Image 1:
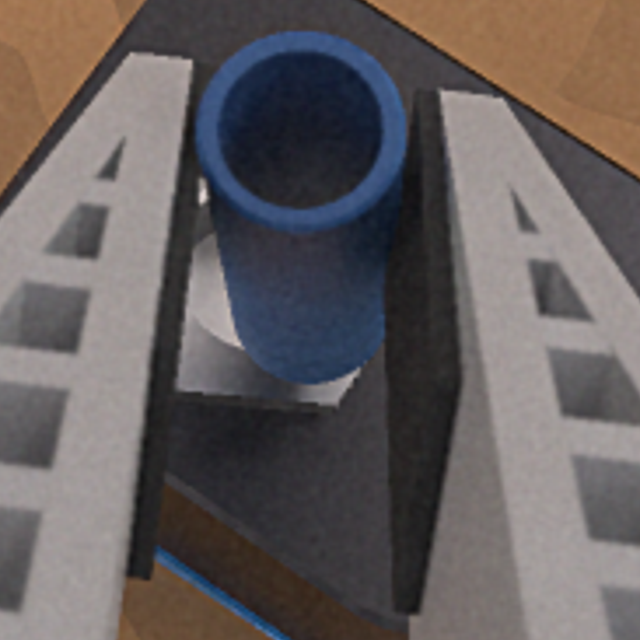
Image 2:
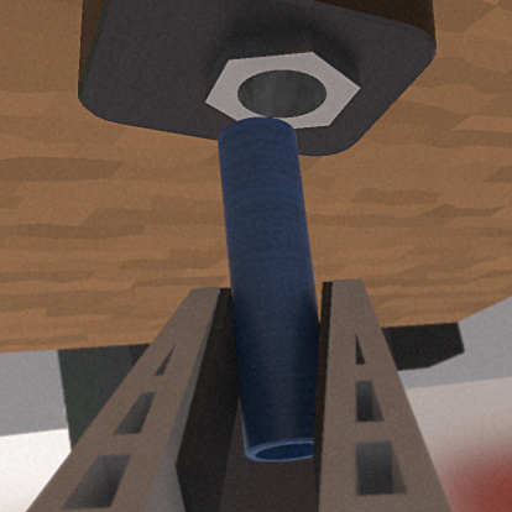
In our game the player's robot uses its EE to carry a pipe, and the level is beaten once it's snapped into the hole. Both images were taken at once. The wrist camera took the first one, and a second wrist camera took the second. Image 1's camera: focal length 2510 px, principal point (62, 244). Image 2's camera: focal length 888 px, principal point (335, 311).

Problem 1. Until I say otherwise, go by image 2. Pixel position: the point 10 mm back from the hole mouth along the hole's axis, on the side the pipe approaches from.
(283, 145)
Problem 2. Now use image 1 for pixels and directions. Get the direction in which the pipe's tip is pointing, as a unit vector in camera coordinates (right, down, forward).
[0.11, 0.23, 0.97]
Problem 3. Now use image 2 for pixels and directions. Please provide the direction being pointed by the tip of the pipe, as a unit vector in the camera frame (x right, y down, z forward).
[-0.12, -0.93, 0.35]
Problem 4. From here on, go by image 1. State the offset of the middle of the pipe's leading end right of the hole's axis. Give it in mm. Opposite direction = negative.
2.8
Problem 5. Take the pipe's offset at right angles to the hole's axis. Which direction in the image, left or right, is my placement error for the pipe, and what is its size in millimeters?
Right, 2.8 mm
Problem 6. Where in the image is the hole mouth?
(266, 264)
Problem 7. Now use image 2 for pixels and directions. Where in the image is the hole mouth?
(282, 95)
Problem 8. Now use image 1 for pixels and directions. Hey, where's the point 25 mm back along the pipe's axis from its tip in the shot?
(306, 234)
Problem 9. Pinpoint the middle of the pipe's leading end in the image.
(310, 306)
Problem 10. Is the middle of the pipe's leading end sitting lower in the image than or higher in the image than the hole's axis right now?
lower
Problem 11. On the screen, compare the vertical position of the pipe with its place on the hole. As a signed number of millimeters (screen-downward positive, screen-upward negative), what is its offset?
+6.8 mm
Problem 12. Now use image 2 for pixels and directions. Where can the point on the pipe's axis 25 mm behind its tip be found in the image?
(271, 276)
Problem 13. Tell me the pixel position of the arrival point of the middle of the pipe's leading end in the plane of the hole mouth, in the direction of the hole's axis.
(256, 76)
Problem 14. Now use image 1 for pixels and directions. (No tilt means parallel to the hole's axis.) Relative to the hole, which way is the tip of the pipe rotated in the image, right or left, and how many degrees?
Right, 5 degrees
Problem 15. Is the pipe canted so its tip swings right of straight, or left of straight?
Right
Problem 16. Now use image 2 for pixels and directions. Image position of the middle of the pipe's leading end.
(257, 139)
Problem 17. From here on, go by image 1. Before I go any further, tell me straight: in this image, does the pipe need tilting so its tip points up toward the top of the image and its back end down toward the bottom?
No
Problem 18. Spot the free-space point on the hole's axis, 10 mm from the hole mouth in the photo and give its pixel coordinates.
(273, 233)
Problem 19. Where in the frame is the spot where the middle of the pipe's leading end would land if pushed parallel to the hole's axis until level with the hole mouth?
(299, 339)
